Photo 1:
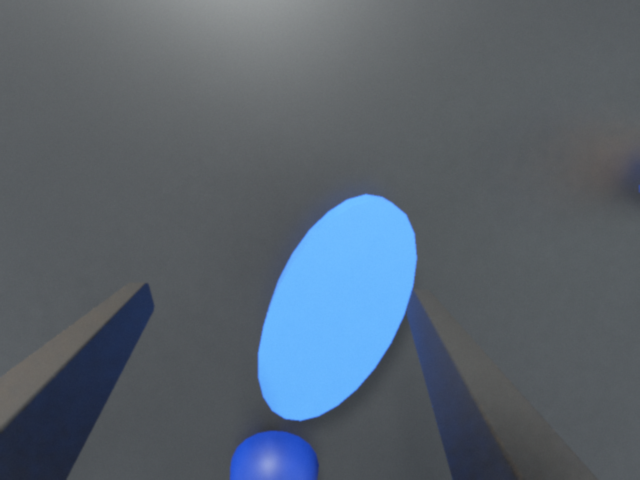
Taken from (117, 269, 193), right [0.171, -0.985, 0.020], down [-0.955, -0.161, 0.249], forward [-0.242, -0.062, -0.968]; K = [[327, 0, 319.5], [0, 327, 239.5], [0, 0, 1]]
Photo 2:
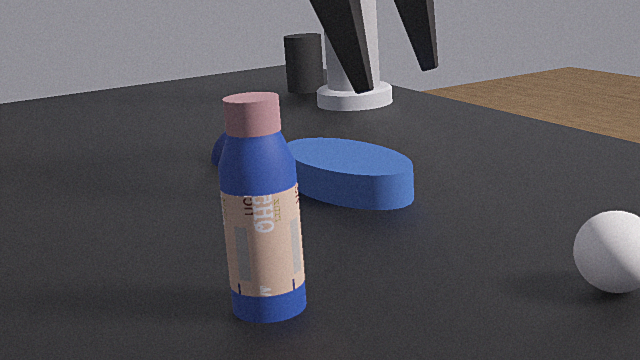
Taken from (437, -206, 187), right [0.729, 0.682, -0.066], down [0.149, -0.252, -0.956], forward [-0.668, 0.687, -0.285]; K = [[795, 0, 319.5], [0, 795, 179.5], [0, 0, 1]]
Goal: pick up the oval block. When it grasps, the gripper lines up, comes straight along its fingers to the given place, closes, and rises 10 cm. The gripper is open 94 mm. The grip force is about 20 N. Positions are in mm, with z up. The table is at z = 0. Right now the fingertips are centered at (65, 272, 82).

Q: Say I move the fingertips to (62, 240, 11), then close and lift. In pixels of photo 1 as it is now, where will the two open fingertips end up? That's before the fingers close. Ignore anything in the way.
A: (265, 257) and (425, 262)

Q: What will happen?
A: It's held firmly, and lifts cleanly.

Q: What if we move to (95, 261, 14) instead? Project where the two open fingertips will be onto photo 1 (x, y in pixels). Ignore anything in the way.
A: (233, 195) and (404, 201)

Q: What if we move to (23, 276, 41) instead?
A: (177, 335) and (359, 339)

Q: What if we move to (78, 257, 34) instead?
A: (228, 236) and (415, 241)

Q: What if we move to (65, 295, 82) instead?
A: (84, 285) and (346, 291)

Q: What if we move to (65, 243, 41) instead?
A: (252, 269) and (441, 273)

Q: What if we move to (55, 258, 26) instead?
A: (227, 272) and (399, 276)

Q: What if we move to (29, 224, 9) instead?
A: (285, 311) and (436, 314)

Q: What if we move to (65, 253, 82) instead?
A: (203, 302) and (457, 308)
